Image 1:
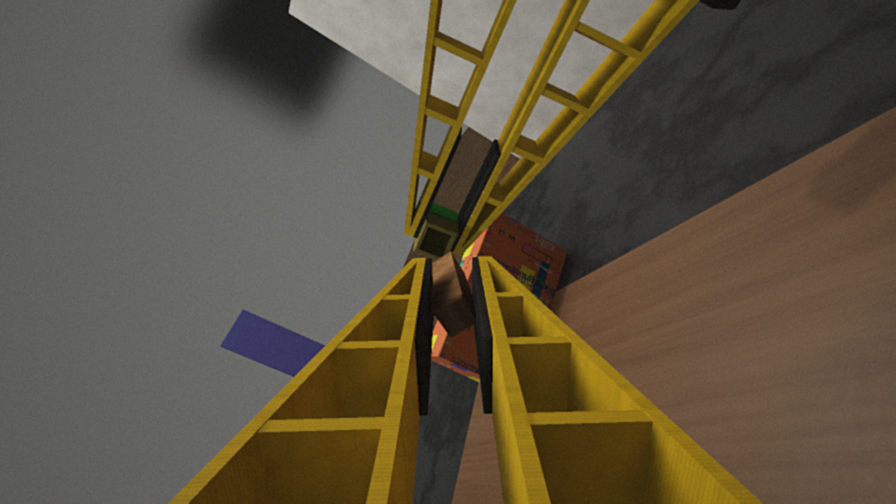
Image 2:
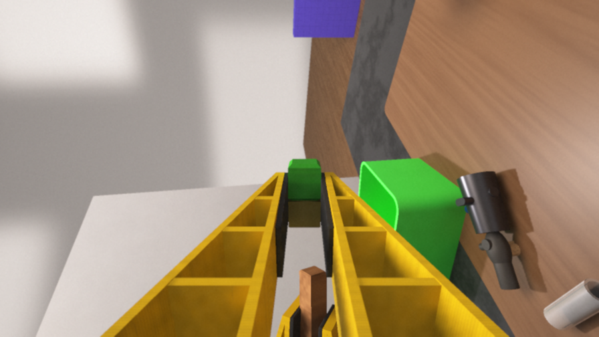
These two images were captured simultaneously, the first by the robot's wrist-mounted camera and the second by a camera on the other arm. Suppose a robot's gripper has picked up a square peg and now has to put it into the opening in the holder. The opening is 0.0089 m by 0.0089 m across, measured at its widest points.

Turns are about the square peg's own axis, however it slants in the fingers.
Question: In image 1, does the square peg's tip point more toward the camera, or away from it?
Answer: Away
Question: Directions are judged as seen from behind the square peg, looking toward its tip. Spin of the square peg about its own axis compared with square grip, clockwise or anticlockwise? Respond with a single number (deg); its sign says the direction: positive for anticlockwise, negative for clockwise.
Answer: 31
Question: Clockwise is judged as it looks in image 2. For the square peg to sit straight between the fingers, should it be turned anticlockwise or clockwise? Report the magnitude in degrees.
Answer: 31° anticlockwise
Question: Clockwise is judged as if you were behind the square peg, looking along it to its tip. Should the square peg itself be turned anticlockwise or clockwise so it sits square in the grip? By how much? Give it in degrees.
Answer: 31° clockwise
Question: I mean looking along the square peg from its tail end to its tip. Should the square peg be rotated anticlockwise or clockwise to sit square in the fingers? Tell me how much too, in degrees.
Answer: 31° clockwise
